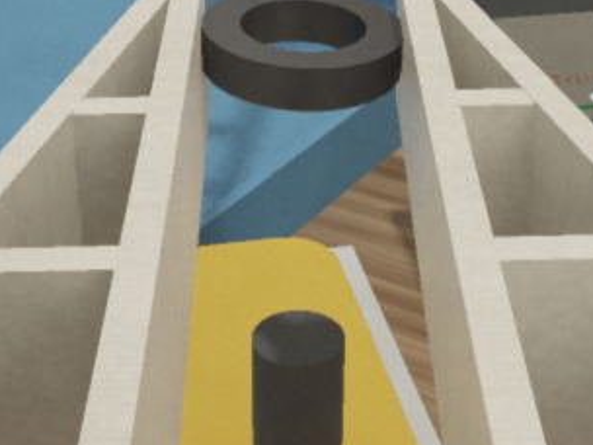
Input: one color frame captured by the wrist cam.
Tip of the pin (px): (298, 337)
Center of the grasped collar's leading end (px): (300, 67)
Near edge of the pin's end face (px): (298, 366)
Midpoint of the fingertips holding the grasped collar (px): (301, 36)
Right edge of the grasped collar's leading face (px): (400, 72)
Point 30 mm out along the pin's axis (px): (300, 56)
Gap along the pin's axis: 30.6 mm
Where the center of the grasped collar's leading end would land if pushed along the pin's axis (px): (298, 359)
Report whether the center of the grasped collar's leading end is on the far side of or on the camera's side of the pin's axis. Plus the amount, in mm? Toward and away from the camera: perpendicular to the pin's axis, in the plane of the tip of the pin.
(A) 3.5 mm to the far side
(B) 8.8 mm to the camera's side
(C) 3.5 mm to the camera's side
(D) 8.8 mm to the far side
C
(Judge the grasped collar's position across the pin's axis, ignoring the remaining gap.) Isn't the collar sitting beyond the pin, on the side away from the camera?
No
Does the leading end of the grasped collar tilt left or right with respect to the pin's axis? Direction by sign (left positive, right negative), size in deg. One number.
3
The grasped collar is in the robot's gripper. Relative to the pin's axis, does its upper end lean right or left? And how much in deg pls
3° right
